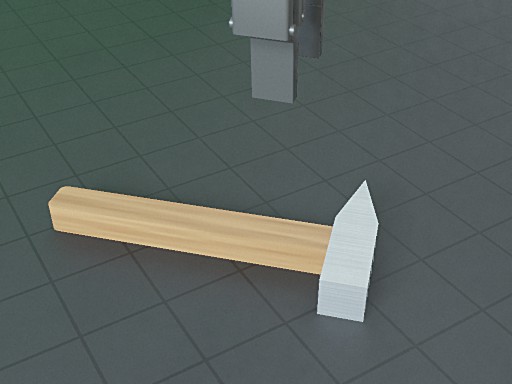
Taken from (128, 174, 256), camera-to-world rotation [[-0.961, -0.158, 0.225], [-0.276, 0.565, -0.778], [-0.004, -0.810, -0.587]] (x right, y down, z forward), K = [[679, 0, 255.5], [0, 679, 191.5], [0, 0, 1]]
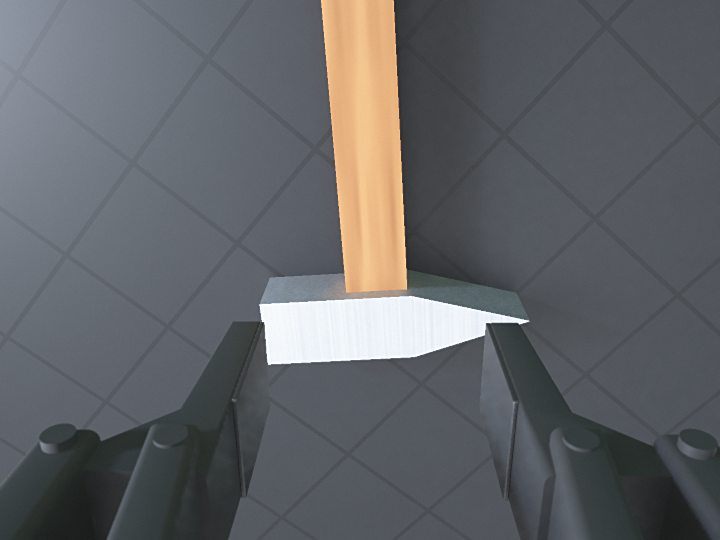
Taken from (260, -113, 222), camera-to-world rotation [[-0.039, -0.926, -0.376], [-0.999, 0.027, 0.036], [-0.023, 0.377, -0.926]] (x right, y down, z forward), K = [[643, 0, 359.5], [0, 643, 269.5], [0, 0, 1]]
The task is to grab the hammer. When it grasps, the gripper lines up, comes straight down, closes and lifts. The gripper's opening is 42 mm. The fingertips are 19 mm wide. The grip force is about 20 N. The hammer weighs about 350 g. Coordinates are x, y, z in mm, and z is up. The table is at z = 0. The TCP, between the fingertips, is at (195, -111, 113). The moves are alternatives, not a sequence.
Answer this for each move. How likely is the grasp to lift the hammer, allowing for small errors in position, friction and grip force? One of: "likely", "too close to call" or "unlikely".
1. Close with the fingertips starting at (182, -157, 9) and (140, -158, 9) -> too close to call
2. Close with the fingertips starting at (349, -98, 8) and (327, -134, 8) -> unlikely
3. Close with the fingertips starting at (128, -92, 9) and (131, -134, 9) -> unlikely
